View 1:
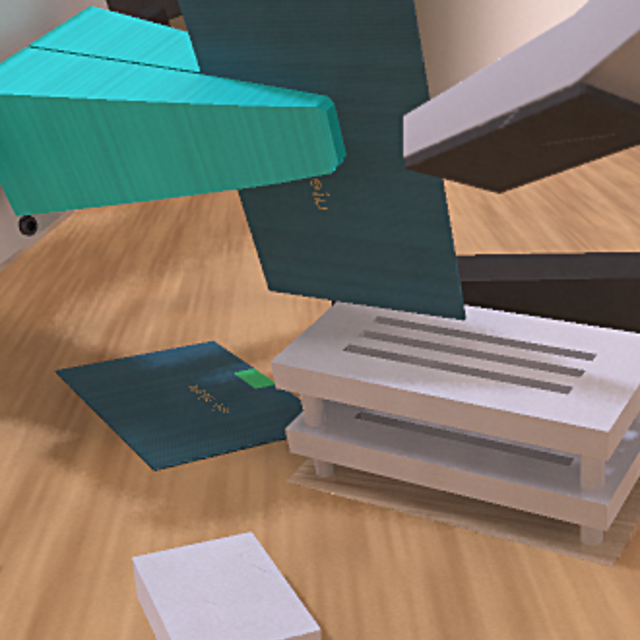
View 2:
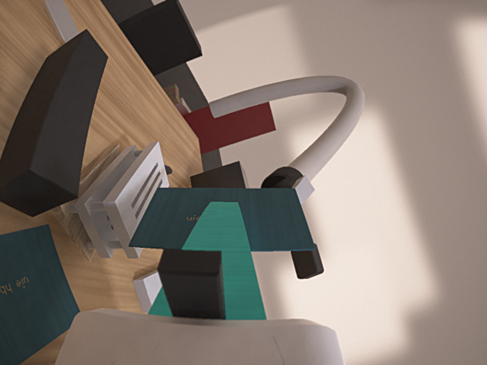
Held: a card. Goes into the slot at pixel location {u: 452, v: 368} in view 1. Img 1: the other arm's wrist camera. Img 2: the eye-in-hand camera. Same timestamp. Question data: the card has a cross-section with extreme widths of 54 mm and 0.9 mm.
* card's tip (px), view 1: [363, 304]
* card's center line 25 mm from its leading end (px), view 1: [339, 208]
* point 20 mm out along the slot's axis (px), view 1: [444, 286]
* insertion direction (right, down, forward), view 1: [0.11, 0.76, 0.64]
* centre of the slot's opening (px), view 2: [152, 200]
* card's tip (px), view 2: [144, 212]
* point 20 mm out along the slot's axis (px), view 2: [180, 198]
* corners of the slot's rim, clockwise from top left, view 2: [161, 178], [162, 182], [140, 229], [138, 225]
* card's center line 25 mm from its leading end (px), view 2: [188, 214]
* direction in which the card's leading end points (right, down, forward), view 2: [-1.00, -0.01, -0.01]
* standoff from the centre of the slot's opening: 6 mm
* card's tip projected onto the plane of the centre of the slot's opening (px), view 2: [134, 213]
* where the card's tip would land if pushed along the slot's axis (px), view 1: [366, 328]

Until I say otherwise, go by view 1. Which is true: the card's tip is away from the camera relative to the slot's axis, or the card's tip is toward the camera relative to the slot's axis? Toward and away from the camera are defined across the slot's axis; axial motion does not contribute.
away

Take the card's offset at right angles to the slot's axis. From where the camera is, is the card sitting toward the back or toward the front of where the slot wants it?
back

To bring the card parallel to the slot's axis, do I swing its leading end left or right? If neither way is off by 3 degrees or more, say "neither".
left

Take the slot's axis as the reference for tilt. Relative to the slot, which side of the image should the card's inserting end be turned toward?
Left

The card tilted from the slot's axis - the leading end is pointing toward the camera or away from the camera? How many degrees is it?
4.6 degrees away

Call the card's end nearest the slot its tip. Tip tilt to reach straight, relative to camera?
4.6° toward the camera.

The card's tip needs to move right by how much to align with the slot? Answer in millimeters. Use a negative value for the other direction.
18

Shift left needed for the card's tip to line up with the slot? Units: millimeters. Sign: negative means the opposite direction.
-18

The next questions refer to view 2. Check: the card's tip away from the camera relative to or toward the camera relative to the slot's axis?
toward

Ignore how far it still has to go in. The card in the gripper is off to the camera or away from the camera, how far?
To the camera, 28 mm.

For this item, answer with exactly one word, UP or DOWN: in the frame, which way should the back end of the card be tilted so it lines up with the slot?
UP
